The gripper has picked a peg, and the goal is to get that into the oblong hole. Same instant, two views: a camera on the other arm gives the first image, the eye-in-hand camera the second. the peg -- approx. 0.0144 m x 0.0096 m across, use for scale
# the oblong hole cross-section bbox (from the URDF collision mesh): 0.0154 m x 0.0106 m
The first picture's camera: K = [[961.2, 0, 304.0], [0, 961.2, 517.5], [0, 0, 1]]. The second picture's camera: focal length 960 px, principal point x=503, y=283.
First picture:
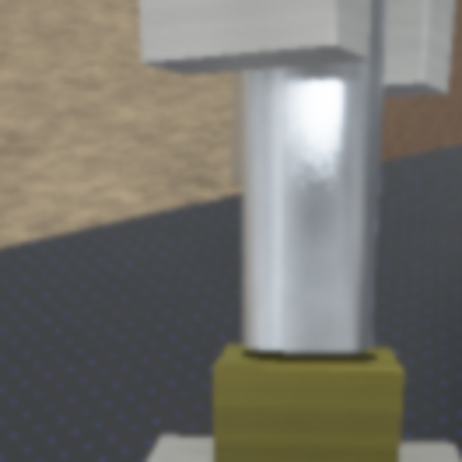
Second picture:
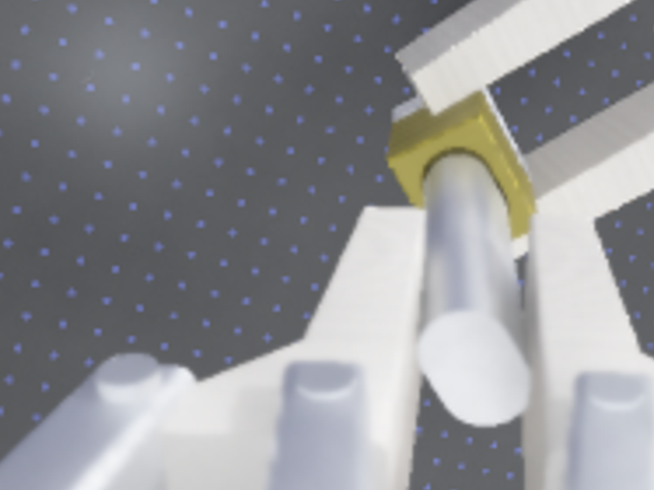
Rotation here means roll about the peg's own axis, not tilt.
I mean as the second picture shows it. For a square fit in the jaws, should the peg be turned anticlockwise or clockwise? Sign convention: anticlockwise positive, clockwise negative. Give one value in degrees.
-30
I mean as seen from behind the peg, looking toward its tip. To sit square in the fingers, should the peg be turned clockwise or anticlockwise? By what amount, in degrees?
30 degrees clockwise
